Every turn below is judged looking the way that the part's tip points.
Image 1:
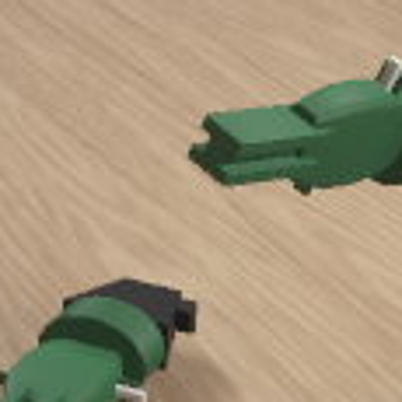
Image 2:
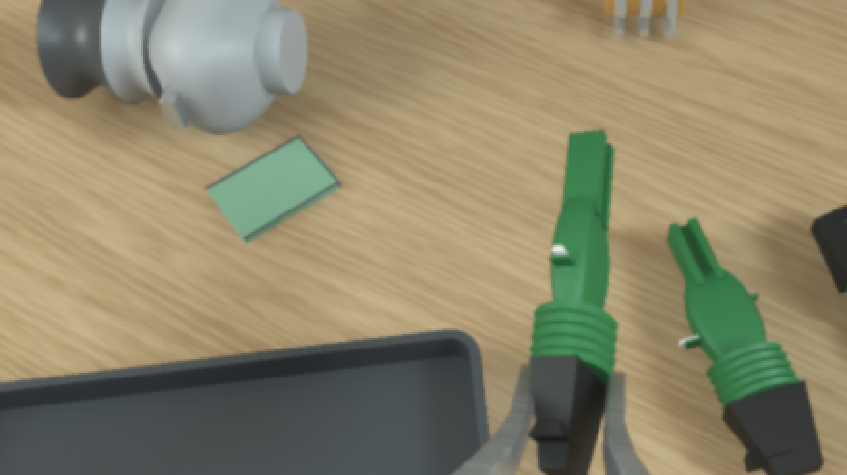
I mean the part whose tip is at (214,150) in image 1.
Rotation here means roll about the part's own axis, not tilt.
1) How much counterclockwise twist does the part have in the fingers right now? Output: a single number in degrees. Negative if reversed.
19
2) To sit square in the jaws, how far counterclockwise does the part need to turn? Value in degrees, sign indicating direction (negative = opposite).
-19
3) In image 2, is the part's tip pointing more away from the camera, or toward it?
away
